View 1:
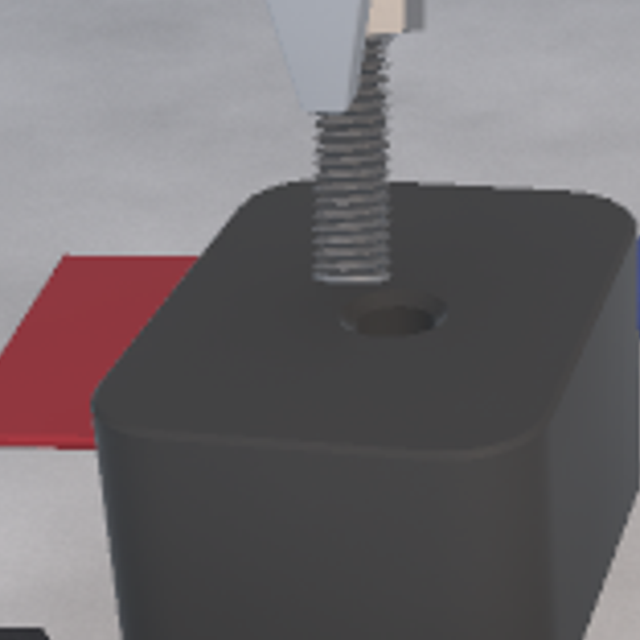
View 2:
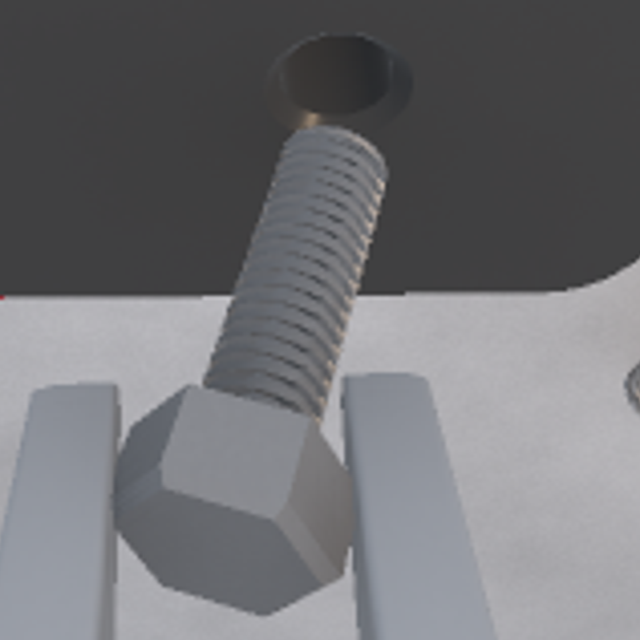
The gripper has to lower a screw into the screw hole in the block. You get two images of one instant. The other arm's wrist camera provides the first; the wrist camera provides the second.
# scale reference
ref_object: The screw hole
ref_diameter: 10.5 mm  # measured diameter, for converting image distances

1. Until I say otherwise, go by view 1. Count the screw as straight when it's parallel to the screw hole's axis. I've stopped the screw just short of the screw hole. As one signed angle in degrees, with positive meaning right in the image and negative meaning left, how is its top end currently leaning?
4°
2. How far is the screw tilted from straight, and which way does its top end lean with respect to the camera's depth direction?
17 degrees, top end away from the camera
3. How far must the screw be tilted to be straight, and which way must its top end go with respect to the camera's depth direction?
17 degrees, top end toward the camera
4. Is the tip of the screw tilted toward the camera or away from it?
toward
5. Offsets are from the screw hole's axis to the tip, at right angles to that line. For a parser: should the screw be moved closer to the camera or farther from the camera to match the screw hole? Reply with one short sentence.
It should be moved closer to the camera.
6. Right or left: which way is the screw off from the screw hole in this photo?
It's off to the left.
